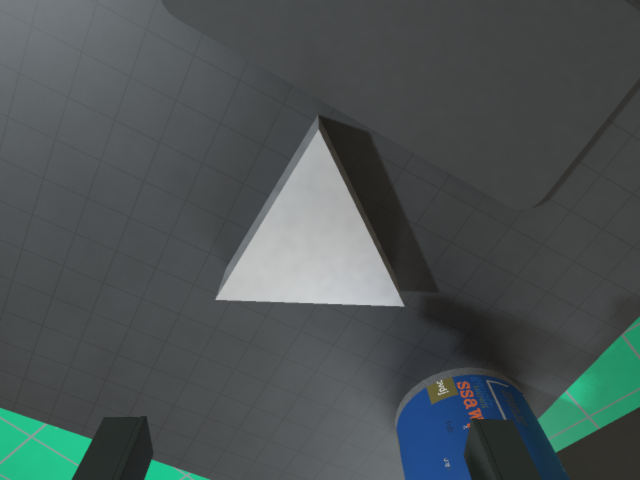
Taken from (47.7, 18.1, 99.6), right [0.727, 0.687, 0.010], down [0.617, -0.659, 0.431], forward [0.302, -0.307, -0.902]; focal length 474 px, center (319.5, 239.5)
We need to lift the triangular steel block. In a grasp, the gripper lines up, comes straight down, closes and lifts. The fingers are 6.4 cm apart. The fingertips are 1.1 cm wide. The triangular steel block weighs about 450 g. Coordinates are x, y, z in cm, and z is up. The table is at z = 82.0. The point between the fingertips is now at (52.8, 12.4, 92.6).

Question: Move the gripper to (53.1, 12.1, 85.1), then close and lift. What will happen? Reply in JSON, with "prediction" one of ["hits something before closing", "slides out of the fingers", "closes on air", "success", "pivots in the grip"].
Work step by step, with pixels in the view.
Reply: Open fingertips: (218, 270) and (401, 272)
Their height above the table: 3.1 cm
Way in: clear.
Between the pads: nothing. They close 0.7 cm short of it.
Answer: {"prediction": "closes on air"}

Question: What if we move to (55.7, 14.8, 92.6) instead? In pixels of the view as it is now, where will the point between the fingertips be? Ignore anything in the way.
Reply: (490, 442)

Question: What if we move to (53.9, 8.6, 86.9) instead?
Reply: (257, 375)
